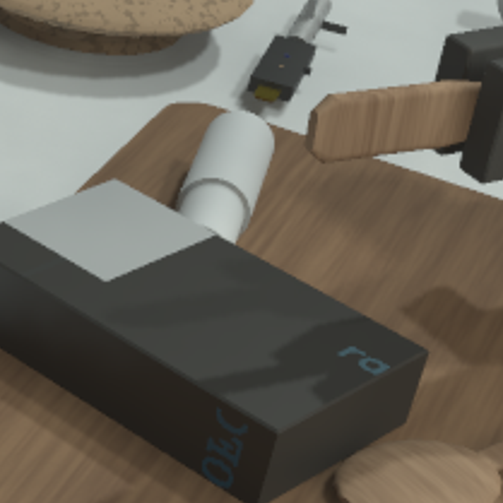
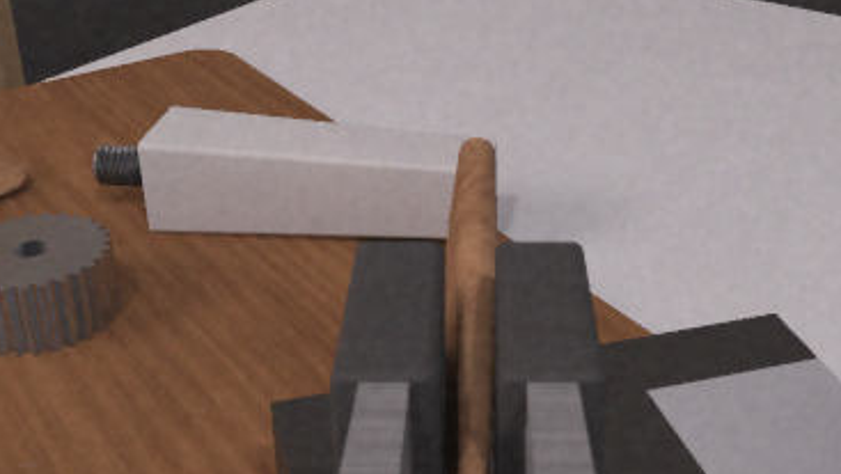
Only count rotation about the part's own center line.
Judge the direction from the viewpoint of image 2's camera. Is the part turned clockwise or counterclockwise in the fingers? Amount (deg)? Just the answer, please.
8 degrees clockwise
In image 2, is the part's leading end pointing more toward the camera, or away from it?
Away
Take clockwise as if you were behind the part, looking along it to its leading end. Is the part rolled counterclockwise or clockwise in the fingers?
Clockwise
